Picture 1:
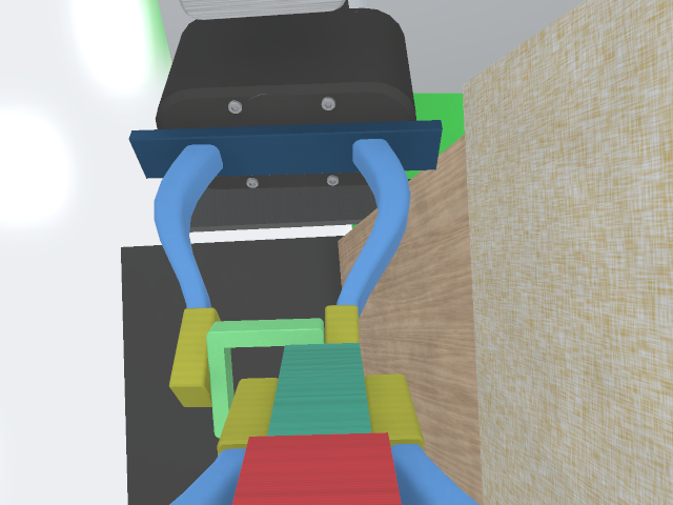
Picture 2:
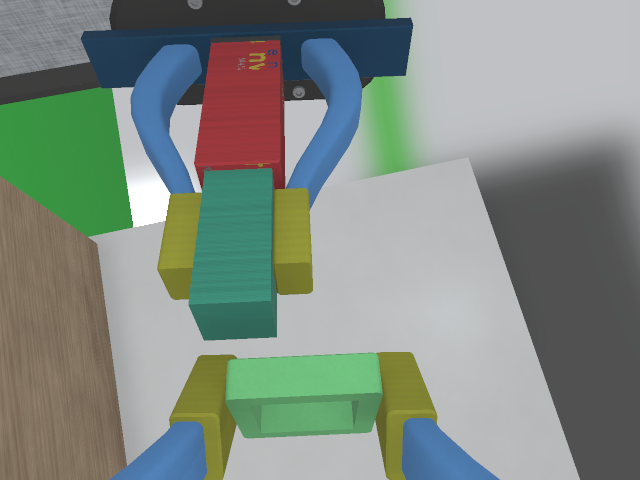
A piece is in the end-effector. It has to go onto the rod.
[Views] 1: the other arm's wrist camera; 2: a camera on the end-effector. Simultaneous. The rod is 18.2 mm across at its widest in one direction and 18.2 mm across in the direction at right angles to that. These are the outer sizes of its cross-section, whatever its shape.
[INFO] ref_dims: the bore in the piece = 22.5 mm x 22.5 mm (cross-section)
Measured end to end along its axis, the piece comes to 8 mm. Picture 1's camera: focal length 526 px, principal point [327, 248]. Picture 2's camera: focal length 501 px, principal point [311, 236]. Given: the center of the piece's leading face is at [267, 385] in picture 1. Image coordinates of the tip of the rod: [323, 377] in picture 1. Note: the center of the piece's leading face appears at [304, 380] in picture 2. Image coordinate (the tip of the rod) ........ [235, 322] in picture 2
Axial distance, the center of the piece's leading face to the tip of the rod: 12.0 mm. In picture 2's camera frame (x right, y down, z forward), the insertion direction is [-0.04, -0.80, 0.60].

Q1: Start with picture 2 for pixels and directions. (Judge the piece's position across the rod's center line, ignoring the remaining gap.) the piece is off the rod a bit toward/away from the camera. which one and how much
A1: away, 7 mm

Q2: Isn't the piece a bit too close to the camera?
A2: No

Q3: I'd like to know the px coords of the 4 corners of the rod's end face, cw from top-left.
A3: [188, 304], [270, 300], [276, 337], [204, 340]

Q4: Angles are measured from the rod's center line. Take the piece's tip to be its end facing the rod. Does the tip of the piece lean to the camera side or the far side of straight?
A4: It leans to the camera side, by 2°.

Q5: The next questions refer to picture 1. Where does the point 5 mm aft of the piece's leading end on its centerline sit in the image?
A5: [269, 377]

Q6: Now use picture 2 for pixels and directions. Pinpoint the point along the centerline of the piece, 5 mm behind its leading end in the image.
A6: [305, 402]

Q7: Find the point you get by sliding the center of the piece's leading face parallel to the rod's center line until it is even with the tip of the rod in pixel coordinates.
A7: [303, 334]

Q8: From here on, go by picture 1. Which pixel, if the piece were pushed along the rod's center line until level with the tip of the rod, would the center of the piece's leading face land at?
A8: [262, 408]

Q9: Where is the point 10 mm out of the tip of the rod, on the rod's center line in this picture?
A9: [323, 359]

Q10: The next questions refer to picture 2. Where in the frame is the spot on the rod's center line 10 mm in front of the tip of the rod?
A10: [233, 362]

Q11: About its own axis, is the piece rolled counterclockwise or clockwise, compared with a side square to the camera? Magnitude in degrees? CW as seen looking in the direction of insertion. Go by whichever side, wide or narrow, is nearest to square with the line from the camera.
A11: Counterclockwise, 1 degree
